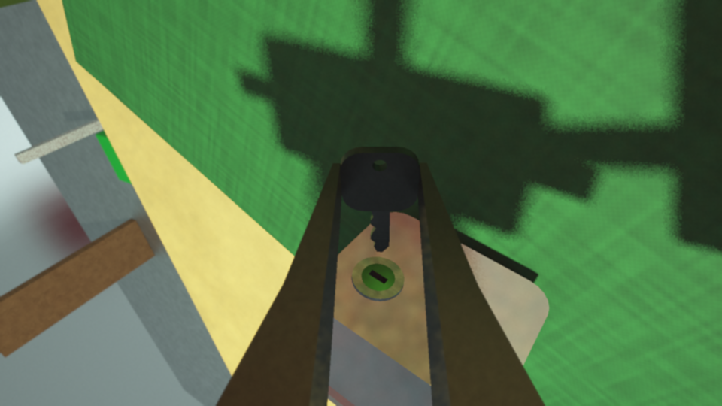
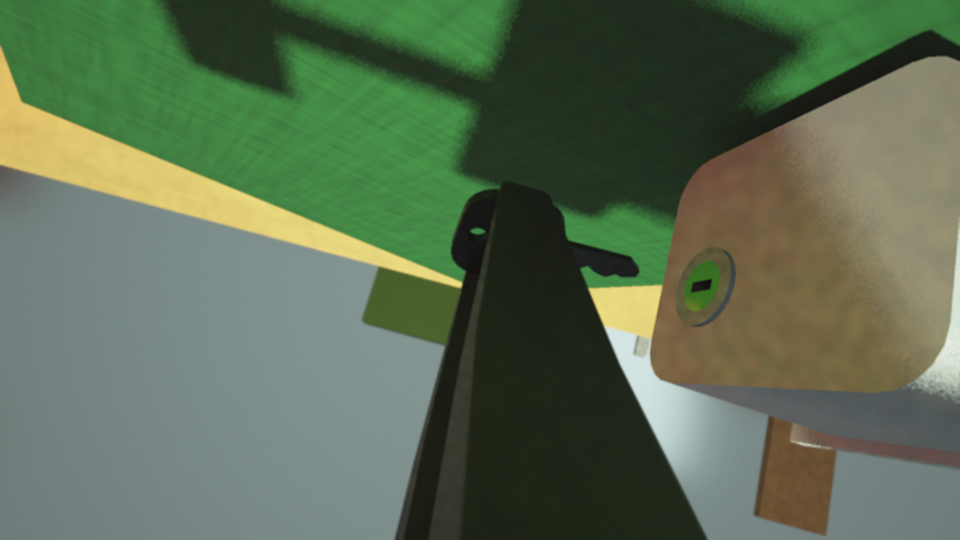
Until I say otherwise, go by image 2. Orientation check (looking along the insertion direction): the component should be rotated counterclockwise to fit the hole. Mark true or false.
False
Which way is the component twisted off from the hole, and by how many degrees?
Counterclockwise, 34°
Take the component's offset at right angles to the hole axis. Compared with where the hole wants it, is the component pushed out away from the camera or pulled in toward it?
Pulled in
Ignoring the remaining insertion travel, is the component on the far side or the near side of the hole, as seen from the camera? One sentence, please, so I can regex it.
It is on the near side.
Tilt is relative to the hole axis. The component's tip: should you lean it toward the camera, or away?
away
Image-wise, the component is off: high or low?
Low
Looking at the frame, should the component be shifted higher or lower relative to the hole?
Higher
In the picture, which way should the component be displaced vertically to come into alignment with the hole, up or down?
Up
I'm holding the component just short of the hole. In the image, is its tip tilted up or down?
Up
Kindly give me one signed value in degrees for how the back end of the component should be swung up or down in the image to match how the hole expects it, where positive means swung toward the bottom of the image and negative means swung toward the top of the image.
-6°
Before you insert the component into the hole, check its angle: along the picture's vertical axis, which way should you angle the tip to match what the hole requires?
Down
